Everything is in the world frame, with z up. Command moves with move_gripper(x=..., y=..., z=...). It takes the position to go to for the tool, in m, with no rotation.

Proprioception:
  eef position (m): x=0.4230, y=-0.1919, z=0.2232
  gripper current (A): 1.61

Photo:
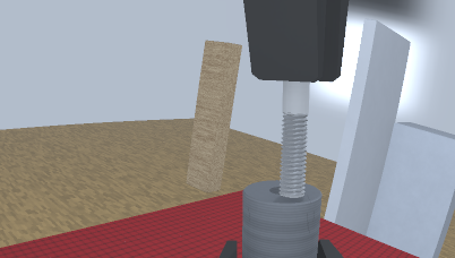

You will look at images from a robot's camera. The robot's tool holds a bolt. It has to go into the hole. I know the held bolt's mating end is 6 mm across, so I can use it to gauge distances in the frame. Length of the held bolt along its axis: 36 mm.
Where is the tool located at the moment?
x=0.4230, y=-0.1919, z=0.2232
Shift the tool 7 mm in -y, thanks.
move_gripper(x=0.4230, y=-0.1989, z=0.2232)
